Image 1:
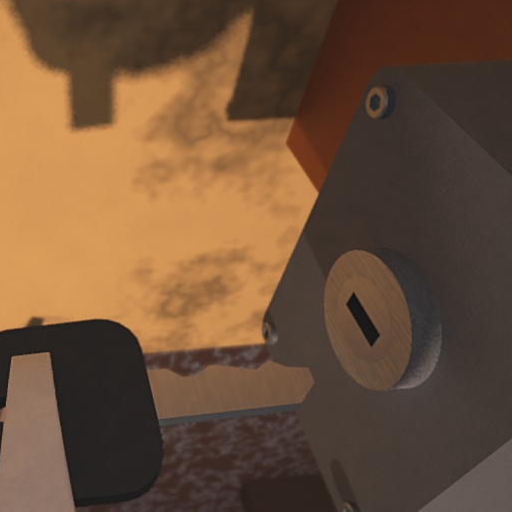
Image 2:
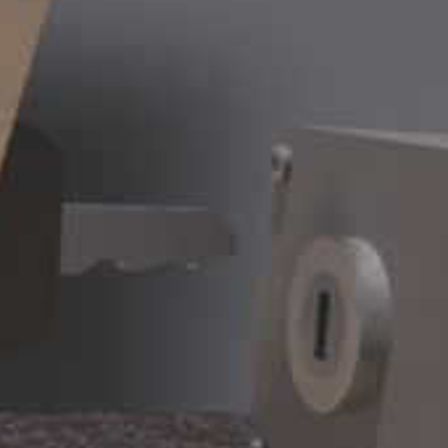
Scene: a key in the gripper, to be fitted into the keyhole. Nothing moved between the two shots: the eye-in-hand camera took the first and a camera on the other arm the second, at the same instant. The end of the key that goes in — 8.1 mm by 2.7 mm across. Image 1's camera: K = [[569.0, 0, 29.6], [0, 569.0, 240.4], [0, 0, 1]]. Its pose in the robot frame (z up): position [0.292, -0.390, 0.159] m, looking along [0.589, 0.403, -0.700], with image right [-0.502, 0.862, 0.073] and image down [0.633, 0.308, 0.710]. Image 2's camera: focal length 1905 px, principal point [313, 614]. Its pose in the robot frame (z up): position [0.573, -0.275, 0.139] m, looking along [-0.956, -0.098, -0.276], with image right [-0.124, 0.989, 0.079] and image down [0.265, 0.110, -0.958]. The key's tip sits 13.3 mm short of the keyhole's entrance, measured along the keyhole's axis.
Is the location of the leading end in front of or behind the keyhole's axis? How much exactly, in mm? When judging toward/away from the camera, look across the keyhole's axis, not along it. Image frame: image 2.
1 mm in front
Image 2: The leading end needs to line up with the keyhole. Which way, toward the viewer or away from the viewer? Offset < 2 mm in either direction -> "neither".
neither
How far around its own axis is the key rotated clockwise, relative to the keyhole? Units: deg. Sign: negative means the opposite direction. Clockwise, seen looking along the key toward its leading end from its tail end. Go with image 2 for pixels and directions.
3
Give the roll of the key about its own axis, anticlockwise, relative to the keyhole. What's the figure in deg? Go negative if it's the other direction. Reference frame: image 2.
-3
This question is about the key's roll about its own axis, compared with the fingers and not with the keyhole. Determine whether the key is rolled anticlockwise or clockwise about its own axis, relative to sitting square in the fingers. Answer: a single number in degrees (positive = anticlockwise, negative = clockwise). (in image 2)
0
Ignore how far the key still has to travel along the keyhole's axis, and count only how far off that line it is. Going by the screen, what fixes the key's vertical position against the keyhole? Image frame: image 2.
Bring it lower
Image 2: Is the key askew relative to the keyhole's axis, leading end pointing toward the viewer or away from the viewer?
Away
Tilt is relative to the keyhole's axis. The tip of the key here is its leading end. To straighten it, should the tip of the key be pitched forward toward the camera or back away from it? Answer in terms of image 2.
The tip should be pitched forward toward the camera.
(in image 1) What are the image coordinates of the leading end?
[309, 379]
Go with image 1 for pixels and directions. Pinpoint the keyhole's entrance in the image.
[362, 319]
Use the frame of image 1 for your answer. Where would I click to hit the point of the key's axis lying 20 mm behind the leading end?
[175, 394]
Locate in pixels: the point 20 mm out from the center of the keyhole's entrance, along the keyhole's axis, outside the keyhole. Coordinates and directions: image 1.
[241, 327]
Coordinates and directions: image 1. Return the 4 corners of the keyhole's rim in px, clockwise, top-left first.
[353, 291], [380, 335], [371, 347], [346, 304]
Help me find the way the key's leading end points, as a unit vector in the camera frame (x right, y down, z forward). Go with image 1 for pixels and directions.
[0.99, -0.12, -0.03]
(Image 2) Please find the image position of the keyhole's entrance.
[322, 325]
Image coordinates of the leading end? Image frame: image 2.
[231, 242]
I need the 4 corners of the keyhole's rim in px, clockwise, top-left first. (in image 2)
[319, 289], [330, 293], [325, 361], [314, 357]
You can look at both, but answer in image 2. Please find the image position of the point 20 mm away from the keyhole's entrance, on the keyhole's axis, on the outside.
[177, 322]
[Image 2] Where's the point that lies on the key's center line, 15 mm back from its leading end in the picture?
[121, 240]
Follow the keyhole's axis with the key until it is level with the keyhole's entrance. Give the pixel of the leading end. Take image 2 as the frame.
[328, 246]
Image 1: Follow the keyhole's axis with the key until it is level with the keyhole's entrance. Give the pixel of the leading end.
[395, 372]
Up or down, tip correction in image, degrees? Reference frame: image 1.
Down 2°
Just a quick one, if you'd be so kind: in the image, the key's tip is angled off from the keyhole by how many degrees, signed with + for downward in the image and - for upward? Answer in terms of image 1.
-2°
